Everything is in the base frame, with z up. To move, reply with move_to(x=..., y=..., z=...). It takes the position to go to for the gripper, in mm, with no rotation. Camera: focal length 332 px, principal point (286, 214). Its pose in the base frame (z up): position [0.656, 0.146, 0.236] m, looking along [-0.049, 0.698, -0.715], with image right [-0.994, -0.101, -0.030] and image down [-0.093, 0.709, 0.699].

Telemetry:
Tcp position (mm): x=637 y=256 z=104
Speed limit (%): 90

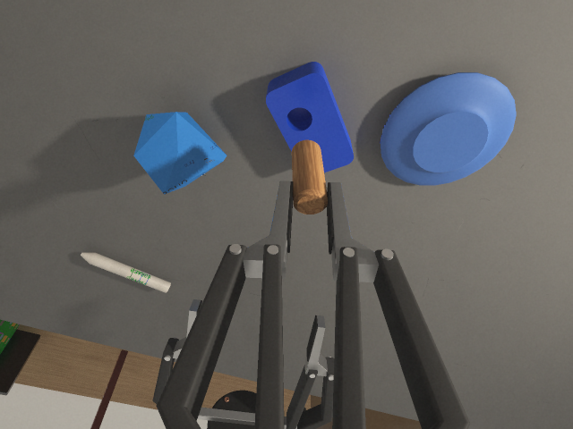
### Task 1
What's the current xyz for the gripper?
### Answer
x=637 y=256 z=104
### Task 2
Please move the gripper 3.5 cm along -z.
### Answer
move_to(x=637, y=256, z=69)
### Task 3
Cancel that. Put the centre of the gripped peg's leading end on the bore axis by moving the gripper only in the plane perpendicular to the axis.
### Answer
move_to(x=641, y=258, z=104)
